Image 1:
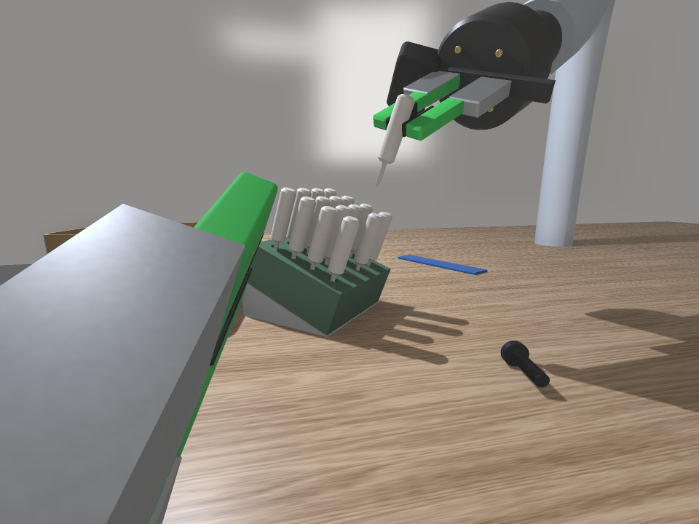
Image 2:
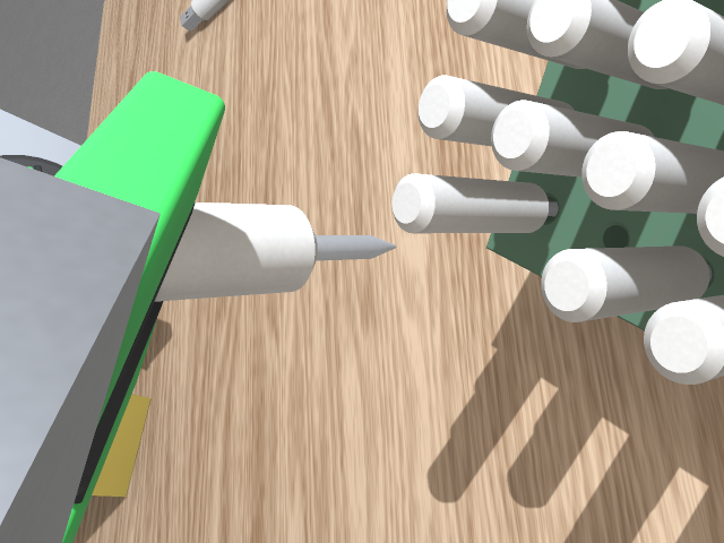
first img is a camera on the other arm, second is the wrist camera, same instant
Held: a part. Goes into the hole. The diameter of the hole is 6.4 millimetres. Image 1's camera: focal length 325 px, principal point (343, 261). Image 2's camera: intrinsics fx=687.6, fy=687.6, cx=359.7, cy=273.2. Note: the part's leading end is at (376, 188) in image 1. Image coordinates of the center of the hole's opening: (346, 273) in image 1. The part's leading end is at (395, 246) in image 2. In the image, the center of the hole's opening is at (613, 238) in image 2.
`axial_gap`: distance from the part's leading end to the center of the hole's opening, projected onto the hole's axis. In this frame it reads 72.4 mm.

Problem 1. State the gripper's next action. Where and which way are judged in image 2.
Shift the part 1.0 mm away from the viewer. Then guide it straight in.
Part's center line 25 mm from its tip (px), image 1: (387, 154)
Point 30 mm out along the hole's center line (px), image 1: (357, 240)
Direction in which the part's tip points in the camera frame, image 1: [-0.29, 0.88, 0.37]
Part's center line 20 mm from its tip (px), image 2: (295, 248)
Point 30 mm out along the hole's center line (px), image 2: (539, 239)
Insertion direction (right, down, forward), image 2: [0.75, -0.04, 0.66]
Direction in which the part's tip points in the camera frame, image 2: [0.75, -0.04, 0.66]
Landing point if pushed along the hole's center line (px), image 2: (617, 242)
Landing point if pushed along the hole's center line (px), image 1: (347, 273)
